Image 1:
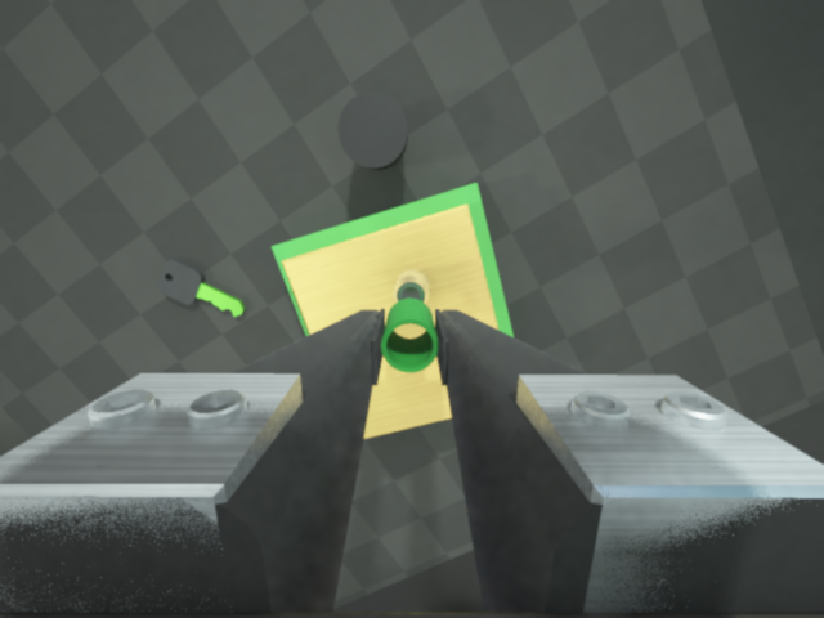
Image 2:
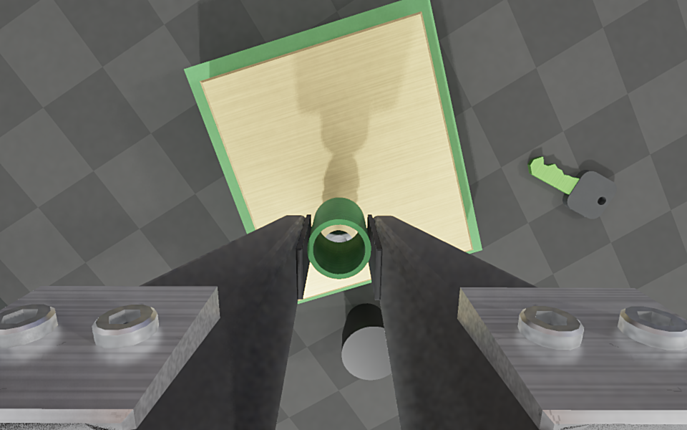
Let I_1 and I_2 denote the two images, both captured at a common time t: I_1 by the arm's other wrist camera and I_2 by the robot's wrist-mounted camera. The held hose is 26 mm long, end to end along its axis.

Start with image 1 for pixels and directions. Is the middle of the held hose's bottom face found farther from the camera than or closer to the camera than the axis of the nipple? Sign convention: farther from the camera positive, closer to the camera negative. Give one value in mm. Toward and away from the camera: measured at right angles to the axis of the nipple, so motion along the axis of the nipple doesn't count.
8
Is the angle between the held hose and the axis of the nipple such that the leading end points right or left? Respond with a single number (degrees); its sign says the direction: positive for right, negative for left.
-2.4
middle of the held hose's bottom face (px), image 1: [410, 320]
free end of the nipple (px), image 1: [410, 295]
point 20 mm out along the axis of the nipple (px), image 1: [408, 310]
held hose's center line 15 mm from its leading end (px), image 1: [409, 334]
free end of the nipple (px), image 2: [338, 244]
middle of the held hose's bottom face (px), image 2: [339, 222]
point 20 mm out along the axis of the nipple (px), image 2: [341, 268]
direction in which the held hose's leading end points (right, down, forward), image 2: [0.00, -0.26, 0.96]
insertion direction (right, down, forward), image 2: [-0.05, -0.26, 0.96]
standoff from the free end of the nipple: 2 mm
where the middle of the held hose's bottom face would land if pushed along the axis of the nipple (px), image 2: [339, 220]
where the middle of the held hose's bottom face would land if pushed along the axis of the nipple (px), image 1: [410, 318]
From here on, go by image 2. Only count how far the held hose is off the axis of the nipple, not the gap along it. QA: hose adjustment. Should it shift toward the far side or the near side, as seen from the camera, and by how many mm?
Far side, 8 mm
